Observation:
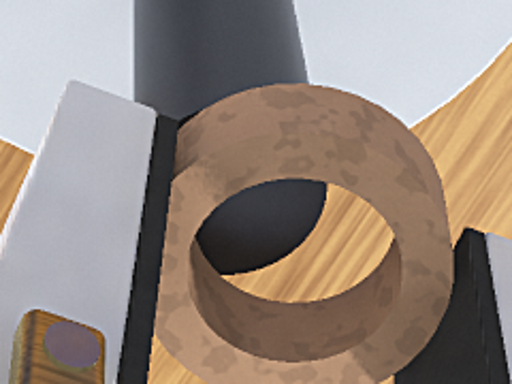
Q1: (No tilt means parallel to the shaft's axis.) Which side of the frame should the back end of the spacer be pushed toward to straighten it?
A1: Right

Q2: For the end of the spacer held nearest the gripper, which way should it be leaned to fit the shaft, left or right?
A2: right

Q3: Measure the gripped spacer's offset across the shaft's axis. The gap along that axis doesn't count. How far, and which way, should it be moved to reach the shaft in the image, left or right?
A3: 6.3 mm left

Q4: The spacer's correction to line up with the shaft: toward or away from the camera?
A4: Toward

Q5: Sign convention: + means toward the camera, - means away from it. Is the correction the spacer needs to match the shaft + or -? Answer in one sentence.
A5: The correction is +.

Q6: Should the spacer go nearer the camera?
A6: Yes
